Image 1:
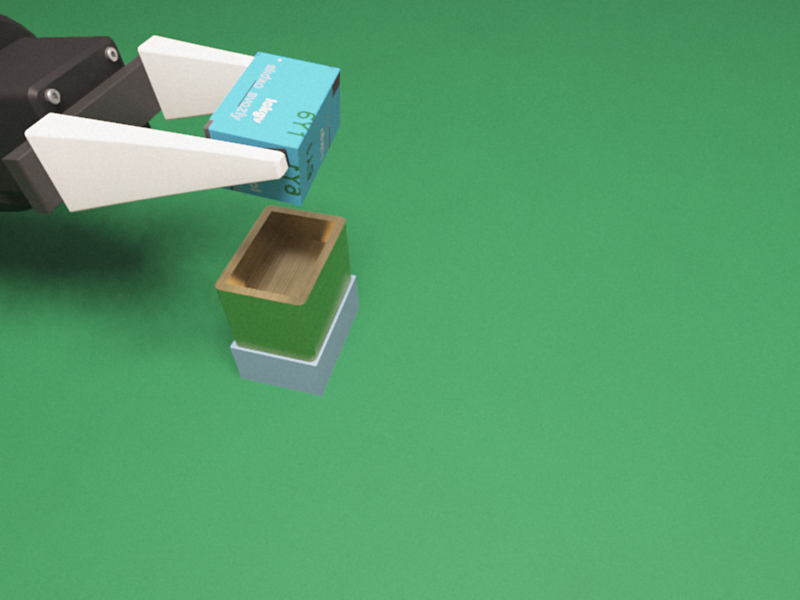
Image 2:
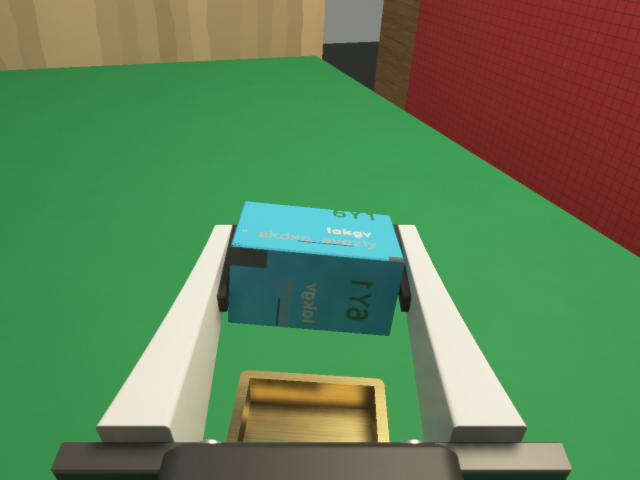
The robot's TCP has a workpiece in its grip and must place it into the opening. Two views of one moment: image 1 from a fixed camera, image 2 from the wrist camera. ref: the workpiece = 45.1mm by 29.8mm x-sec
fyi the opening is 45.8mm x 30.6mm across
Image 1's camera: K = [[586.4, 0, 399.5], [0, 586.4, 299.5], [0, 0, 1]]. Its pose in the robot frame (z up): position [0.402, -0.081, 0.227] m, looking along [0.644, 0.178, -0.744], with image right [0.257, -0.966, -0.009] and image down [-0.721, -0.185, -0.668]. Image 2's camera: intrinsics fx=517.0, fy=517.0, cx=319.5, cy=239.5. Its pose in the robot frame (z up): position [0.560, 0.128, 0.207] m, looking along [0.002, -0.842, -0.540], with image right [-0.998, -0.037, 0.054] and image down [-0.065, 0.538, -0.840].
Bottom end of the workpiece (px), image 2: x=309, y=300
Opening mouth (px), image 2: x=309, y=416
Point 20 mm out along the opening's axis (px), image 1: x=275, y=213
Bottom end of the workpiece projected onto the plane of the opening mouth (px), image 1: x=299, y=249
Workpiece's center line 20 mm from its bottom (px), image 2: x=316, y=242
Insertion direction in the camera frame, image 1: [0.01, 0.67, 0.74]
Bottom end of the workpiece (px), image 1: x=281, y=155

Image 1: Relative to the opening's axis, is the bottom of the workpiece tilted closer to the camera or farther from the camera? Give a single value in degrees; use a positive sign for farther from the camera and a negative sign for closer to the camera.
6

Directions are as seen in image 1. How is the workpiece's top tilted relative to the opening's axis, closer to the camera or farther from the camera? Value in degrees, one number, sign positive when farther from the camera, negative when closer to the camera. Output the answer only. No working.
-6
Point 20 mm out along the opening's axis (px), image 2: x=312, y=375
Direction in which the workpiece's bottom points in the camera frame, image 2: [-0.11, 0.89, 0.44]
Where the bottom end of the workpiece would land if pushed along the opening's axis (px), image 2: x=303, y=402
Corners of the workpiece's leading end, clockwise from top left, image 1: x=264, y=111, x=339, y=127, x=301, y=206, x=215, y=187

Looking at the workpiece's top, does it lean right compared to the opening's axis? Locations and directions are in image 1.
Yes

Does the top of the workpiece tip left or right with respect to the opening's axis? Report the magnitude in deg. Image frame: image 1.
Right, 4 deg
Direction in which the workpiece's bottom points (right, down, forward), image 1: [-0.09, 0.60, 0.79]

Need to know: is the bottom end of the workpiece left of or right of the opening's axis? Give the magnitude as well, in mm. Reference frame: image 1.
Right, 6 mm
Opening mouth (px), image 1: x=283, y=251
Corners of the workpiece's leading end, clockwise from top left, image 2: x=241, y=269, x=377, y=282, x=389, y=336, x=227, y=323

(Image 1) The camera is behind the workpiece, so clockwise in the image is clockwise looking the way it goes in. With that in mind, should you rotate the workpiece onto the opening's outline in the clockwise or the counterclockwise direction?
Rotate it in the clockwise direction.

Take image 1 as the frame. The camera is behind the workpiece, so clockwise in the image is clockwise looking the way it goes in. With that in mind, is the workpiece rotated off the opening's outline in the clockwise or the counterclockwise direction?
It's rotated off in the counterclockwise direction.
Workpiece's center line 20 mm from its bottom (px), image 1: x=277, y=107

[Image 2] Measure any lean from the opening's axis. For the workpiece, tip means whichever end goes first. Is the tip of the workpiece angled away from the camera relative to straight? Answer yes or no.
no
